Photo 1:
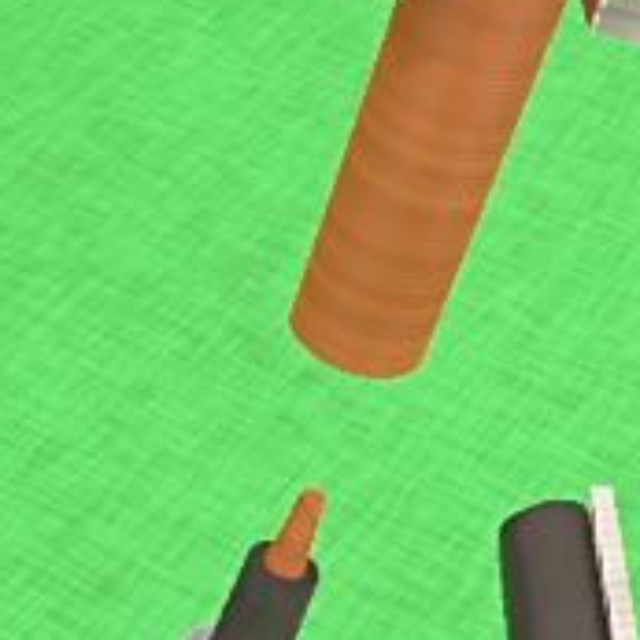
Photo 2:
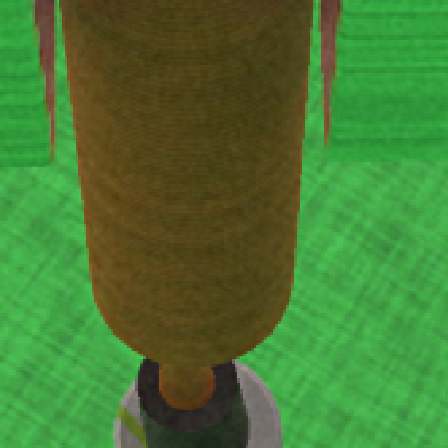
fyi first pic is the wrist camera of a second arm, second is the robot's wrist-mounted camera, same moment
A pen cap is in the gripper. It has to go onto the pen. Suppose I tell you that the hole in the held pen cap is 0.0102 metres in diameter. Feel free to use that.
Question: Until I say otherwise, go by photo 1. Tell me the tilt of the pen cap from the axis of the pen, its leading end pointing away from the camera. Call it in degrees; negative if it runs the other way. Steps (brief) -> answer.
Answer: If it were straight, the pen cap would be seen about 63° from end-on
It's seen about 57° from end-on
Its tail end leans 63 - 57 = 6° closer to the camera, so its leading end points farther from the camera
Final answer: +6
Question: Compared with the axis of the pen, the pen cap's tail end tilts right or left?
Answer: Left
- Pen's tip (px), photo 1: [313, 495]
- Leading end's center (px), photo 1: [356, 336]
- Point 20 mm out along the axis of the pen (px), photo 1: [382, 332]
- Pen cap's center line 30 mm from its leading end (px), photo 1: [456, 64]
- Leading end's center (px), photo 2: [192, 275]
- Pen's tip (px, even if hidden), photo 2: [179, 347]
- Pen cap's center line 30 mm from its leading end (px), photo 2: [188, 49]
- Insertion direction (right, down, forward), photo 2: [0.05, 0.18, 0.98]
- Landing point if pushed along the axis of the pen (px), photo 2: [207, 356]
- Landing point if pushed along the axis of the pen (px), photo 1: [294, 485]
